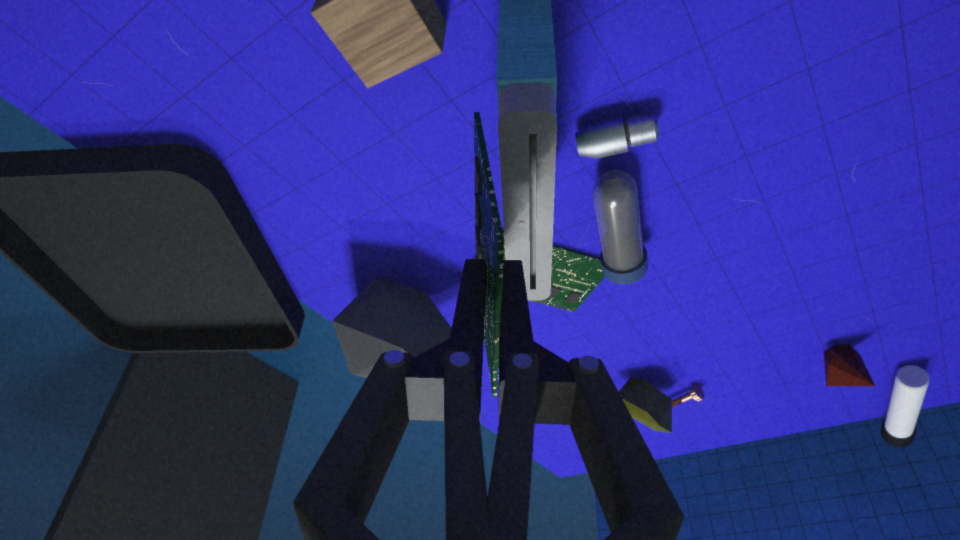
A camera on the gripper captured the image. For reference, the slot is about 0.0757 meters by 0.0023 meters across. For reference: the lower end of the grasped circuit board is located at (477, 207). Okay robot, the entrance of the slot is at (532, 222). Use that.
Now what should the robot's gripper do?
Tilt the grasped circuit board's back end 9 deg left, pivoting on its leading end. Turn it 4 deg counterclockwise, as seen from its back end. Move the grasped circuit board 19 mm right and 10 mm away from the camera. Then guide it straight in.
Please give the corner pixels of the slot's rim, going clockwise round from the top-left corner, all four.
(529, 136), (536, 136), (535, 287), (530, 288)
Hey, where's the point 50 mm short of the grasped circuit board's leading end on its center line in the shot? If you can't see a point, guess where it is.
(497, 332)
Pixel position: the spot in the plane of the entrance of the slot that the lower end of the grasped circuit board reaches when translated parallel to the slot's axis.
(477, 201)
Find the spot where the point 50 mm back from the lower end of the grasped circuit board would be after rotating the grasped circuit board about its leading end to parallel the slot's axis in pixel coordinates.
(469, 334)
